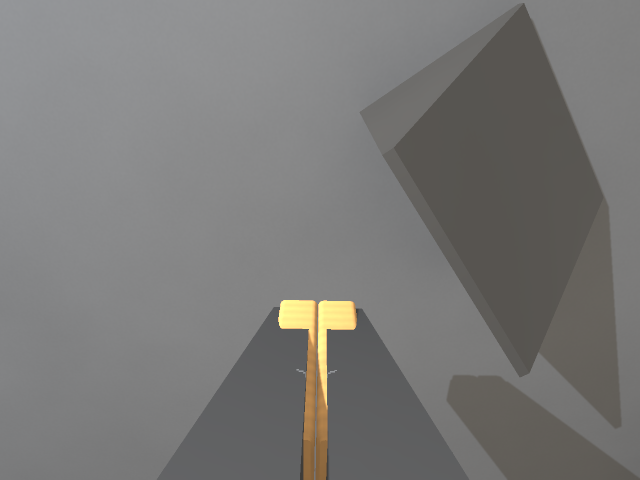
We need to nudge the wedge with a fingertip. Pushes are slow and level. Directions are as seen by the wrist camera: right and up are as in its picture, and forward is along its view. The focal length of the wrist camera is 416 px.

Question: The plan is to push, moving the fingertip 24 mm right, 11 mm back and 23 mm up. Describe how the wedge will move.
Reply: It slides, and turns clockwise by about 30° (seen from above).

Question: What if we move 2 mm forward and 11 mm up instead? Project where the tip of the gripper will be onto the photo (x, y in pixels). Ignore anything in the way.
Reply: (317, 264)

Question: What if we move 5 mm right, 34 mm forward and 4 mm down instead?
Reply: (334, 312)

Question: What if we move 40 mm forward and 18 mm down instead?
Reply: (318, 358)

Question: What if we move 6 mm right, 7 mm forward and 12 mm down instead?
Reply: (347, 372)
